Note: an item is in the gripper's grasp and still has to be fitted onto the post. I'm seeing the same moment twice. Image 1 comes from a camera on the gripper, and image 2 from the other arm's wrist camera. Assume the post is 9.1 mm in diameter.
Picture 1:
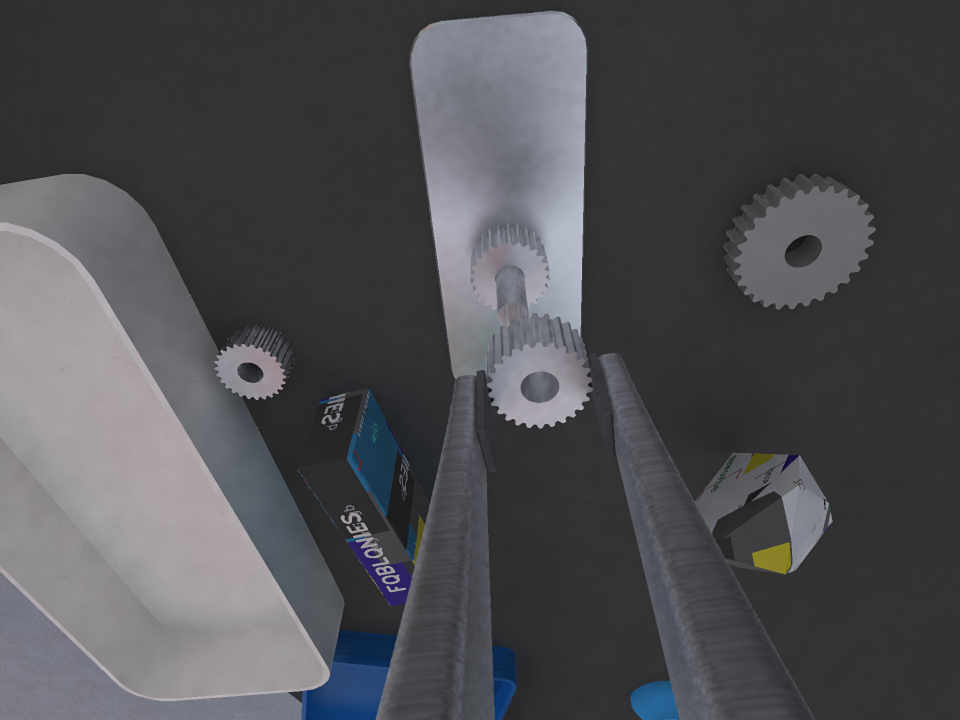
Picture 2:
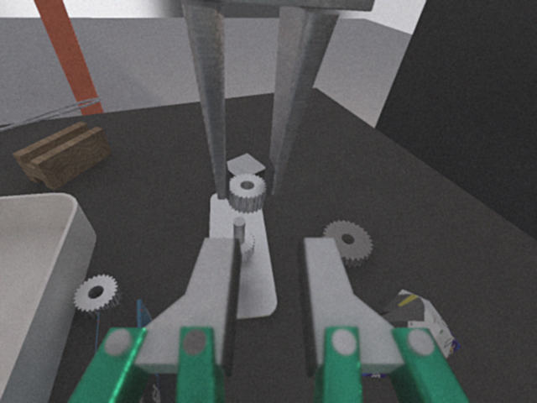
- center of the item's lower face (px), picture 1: (535, 356)
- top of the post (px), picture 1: (513, 316)
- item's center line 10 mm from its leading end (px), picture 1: (538, 378)
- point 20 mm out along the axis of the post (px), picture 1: (516, 356)
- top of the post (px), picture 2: (239, 221)
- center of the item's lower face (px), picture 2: (246, 200)
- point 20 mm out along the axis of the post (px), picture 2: (239, 202)
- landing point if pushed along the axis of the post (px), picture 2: (245, 220)
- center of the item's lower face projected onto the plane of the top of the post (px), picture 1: (530, 314)
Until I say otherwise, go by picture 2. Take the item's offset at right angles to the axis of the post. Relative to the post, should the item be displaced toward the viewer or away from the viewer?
Toward the viewer
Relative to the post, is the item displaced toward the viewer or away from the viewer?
Away from the viewer
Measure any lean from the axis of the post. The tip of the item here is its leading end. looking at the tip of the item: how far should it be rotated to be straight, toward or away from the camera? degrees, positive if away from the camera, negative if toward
+2°
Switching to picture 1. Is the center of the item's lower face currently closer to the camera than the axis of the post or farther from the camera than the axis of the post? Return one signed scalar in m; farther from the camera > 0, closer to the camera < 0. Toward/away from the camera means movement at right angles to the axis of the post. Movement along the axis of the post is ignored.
-0.0001
